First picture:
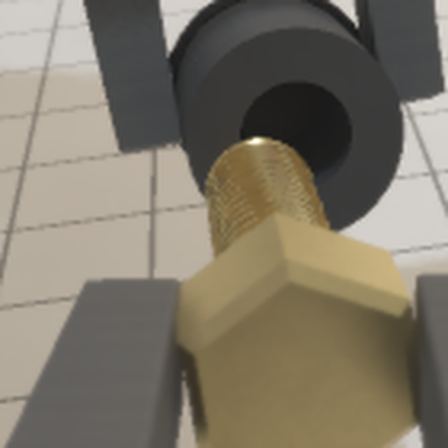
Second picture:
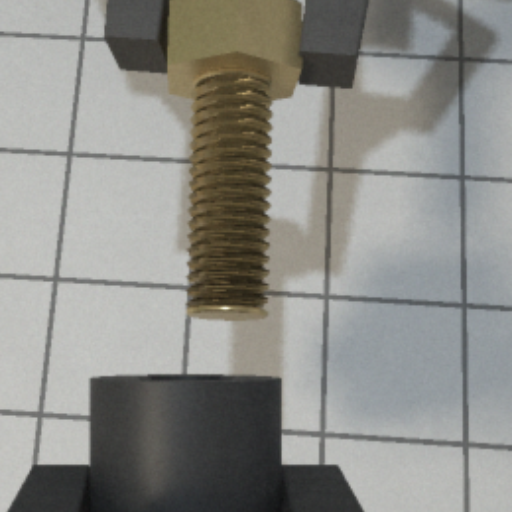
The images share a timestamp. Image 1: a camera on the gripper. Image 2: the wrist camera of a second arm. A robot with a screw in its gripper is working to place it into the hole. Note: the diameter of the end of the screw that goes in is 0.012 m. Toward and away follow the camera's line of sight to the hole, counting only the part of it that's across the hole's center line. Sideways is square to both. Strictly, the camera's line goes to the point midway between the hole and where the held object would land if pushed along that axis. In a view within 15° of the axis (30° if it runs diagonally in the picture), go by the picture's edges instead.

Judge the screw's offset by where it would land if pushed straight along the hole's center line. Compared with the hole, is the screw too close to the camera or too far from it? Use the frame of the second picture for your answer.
Too far
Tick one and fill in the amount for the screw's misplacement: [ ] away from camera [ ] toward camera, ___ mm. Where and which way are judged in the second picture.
Away from camera, 2.8 mm
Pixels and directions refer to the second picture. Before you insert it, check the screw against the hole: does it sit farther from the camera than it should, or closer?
Farther
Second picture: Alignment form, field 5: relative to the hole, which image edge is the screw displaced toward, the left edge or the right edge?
Right edge
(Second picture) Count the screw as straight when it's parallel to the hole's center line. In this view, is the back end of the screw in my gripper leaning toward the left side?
No
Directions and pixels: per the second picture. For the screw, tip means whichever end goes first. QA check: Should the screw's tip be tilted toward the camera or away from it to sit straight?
The tip should be tilted 5° away from the camera.
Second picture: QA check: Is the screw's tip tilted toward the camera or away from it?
The tip is tilted 5° toward the camera.
